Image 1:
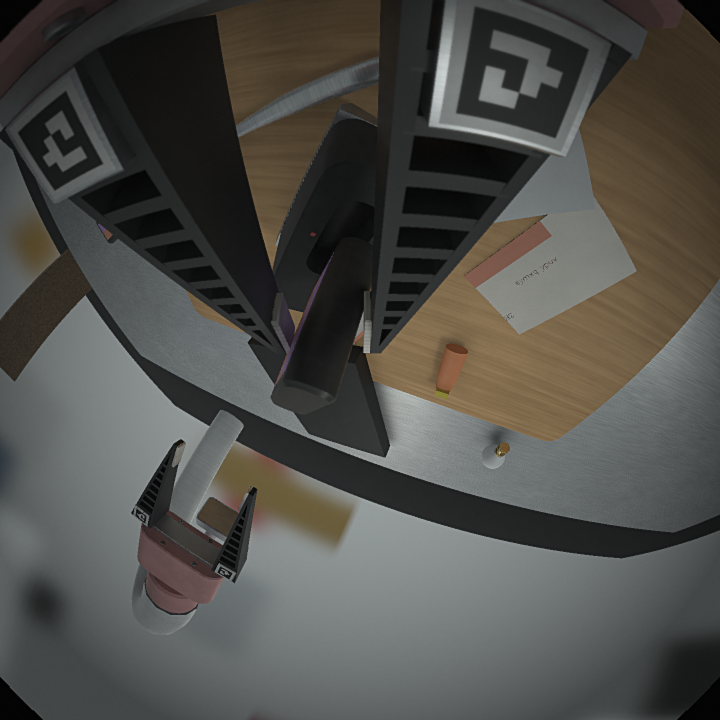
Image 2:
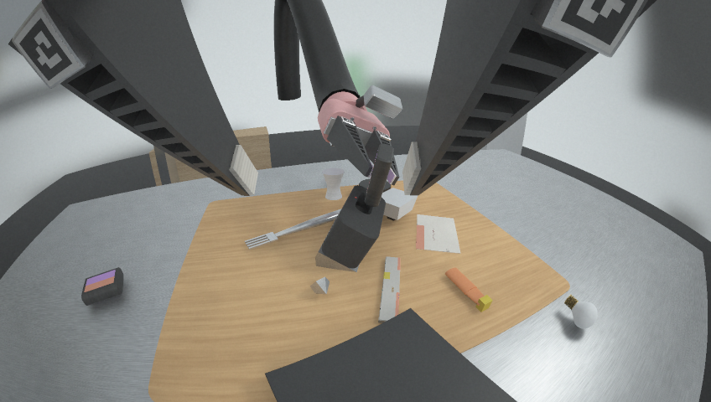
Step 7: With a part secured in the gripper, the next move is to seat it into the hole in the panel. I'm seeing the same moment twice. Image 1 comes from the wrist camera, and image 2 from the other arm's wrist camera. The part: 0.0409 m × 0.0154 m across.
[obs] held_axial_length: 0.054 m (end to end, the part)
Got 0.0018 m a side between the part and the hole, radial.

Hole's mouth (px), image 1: (341, 243)
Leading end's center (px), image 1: (345, 270)
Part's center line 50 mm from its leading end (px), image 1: (301, 390)
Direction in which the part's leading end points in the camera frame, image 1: [0.26, -0.89, 0.38]
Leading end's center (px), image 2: (372, 196)
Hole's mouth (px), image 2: (365, 202)
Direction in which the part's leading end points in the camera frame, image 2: [-0.20, 0.79, 0.58]
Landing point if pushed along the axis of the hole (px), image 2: (367, 204)
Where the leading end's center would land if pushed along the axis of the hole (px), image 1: (346, 248)
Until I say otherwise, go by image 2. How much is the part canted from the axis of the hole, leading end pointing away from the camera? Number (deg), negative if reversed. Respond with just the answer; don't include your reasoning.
9
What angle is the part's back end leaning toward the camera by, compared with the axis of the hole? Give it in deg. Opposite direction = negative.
9
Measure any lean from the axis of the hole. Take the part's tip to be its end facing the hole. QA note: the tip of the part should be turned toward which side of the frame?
Left
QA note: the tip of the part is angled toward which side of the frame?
Right
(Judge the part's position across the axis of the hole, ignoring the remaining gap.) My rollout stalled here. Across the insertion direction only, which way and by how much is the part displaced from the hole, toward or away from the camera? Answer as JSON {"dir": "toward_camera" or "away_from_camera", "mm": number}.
{"dir": "toward_camera", "mm": 1.4}
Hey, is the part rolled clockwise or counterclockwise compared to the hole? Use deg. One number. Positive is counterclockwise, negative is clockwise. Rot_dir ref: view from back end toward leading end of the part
4
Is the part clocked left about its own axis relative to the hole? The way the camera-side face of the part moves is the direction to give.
No
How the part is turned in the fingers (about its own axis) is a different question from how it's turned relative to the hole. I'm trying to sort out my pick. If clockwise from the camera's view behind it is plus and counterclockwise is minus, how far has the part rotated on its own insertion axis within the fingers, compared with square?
24°
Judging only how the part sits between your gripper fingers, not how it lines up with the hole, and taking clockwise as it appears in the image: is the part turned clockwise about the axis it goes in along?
Yes
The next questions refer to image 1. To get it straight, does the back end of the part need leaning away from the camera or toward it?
Toward the camera
